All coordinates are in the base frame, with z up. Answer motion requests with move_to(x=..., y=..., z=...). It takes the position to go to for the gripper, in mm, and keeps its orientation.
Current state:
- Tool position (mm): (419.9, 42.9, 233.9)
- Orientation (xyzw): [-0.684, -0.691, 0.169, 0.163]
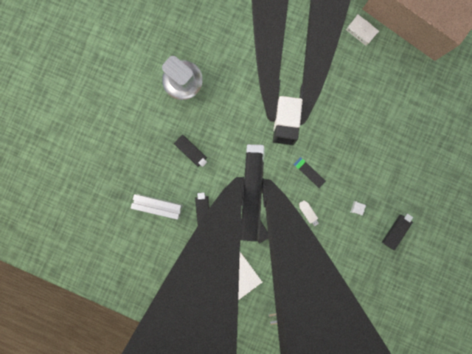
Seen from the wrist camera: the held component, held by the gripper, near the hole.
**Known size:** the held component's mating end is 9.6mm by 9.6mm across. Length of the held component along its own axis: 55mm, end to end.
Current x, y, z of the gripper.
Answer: (419.9, 42.9, 233.9)
